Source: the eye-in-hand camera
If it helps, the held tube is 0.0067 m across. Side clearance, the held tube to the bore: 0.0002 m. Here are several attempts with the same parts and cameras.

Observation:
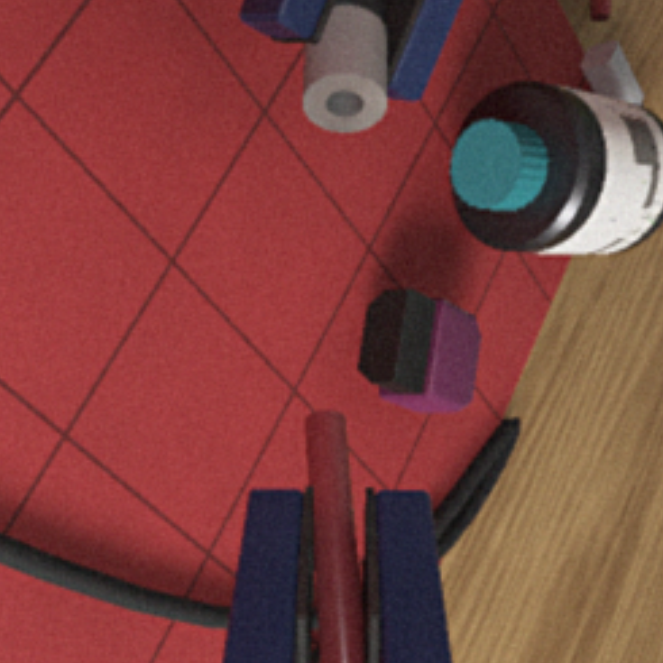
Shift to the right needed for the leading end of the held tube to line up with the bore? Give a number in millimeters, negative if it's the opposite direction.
+2.7
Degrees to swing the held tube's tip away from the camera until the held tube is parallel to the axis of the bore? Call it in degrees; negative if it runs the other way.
-6
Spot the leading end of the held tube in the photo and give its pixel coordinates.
(324, 420)
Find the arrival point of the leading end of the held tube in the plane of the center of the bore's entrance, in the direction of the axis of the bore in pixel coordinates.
(330, 94)

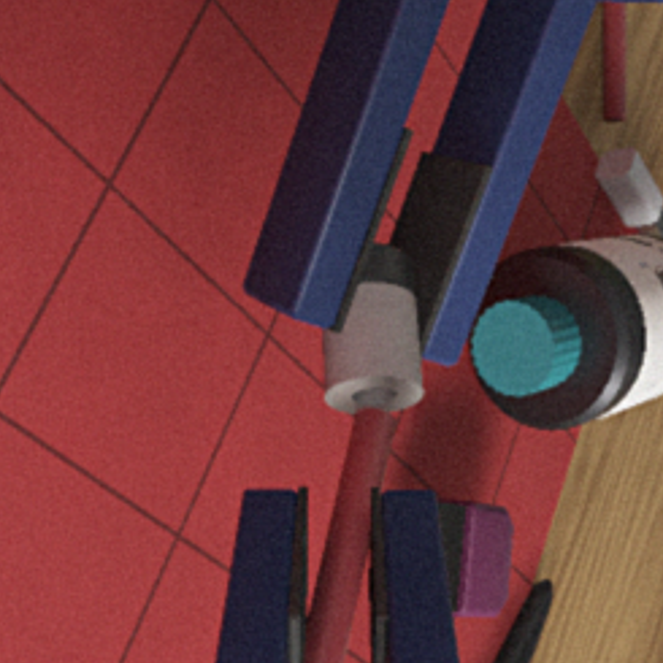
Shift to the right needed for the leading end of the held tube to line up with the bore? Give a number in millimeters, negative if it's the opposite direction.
-0.1
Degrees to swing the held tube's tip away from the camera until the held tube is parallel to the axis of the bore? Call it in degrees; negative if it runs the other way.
-3
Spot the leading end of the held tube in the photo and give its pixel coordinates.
(375, 417)
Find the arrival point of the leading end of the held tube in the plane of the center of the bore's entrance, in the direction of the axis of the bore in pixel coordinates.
(374, 396)

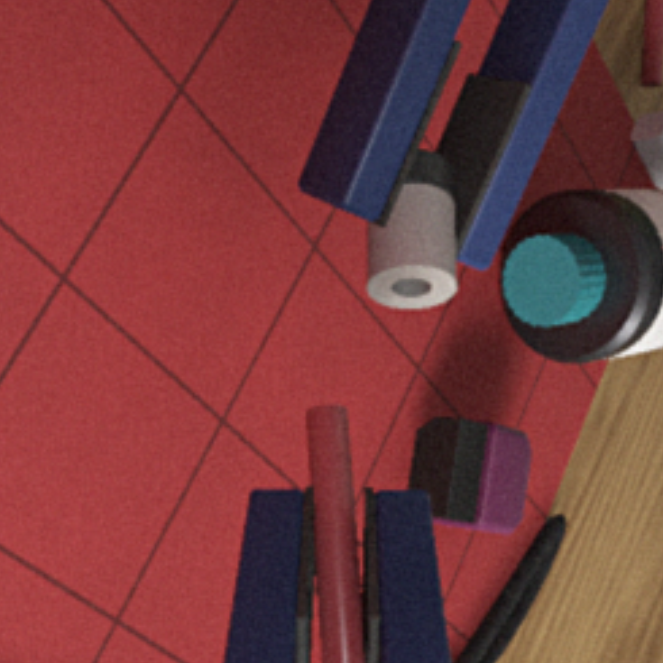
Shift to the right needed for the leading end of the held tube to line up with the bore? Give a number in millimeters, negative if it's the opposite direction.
+14.1
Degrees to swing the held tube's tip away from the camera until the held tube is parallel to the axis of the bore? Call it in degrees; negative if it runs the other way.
+1
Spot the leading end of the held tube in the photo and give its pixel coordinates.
(326, 411)
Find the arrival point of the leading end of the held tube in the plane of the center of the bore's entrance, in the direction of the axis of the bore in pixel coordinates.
(329, 255)

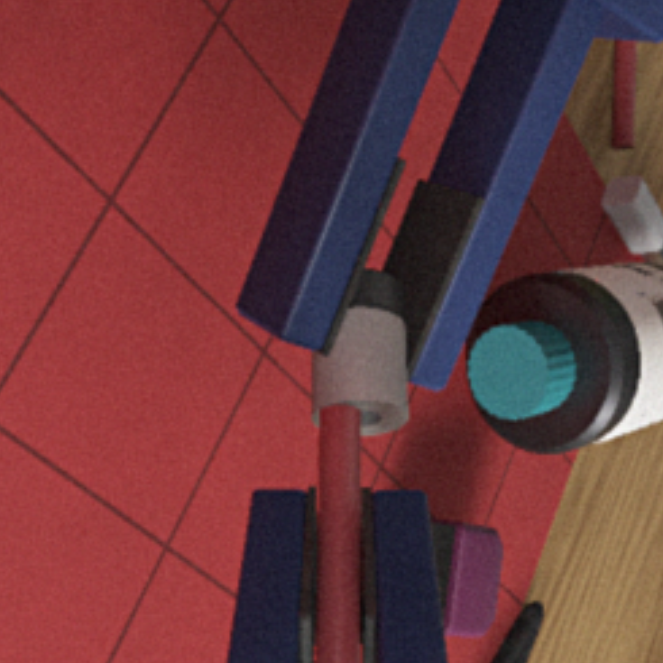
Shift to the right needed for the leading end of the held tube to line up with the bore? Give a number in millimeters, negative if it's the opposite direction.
+3.1
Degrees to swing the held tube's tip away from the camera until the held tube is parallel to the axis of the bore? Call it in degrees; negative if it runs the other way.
0
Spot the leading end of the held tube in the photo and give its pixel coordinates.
(340, 412)
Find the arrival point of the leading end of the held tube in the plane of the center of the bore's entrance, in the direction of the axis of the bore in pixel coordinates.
(340, 407)

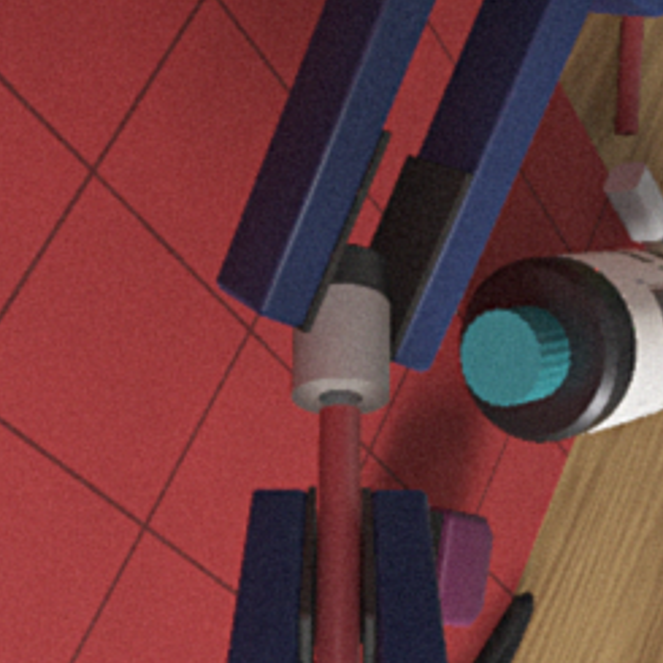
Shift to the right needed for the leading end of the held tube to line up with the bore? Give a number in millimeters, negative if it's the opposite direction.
0.0
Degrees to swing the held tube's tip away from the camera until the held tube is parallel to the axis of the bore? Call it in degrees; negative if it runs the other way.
0
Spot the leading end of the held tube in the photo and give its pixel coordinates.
(340, 412)
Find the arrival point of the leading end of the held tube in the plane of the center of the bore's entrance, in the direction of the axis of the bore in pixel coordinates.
(340, 398)
